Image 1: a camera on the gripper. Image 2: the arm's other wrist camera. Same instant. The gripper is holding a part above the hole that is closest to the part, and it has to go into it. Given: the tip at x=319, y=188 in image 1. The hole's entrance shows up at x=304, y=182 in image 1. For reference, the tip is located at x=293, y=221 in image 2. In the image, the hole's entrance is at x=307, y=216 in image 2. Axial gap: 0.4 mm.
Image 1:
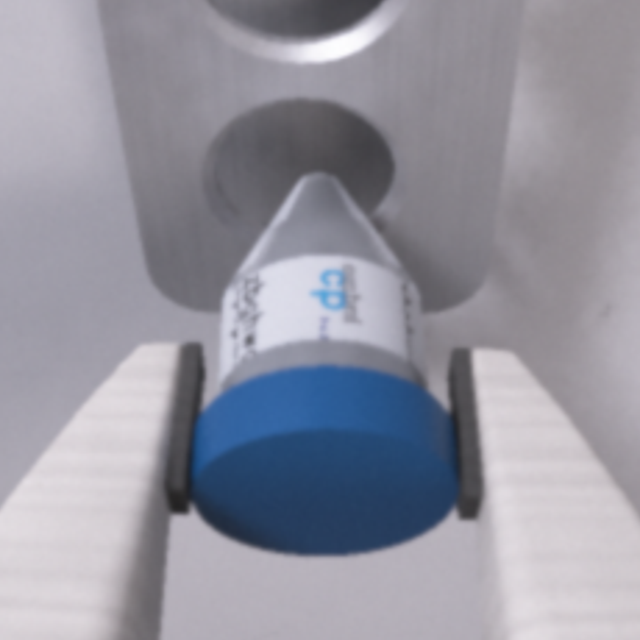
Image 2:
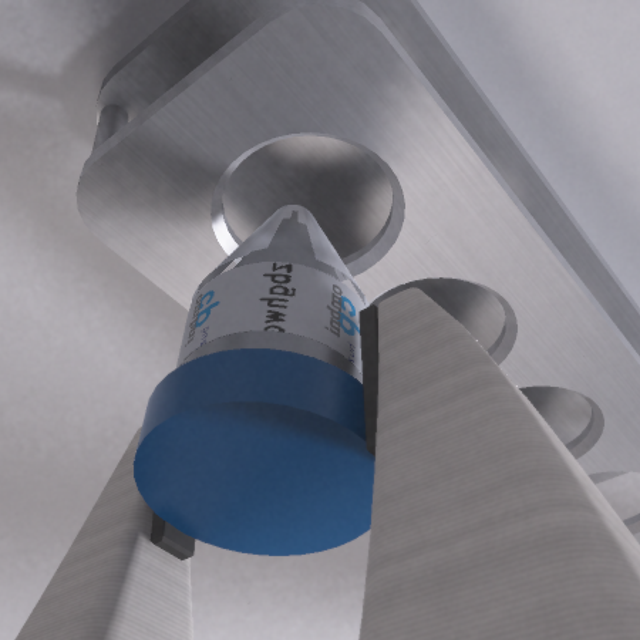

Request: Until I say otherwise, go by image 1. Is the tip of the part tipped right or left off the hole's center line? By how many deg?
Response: left, 2°

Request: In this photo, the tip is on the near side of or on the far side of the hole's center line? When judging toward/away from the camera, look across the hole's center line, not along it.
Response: far side

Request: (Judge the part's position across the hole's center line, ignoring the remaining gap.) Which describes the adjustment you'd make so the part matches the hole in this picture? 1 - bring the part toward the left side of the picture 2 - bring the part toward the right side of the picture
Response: 1

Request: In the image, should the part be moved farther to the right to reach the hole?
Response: No
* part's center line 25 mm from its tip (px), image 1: x=321, y=315
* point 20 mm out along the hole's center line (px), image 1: x=300, y=273
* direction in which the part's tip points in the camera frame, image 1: [-0.01, -0.84, 0.54]
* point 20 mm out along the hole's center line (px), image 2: x=308, y=304
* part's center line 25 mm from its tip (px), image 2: x=280, y=328
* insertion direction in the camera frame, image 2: [0.03, -0.79, 0.61]
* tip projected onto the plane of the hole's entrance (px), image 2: x=293, y=219
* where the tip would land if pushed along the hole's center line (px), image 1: x=319, y=186

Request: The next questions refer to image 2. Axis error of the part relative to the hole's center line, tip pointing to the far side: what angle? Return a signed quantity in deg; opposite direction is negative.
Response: 2

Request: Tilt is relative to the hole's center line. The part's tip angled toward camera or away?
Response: away
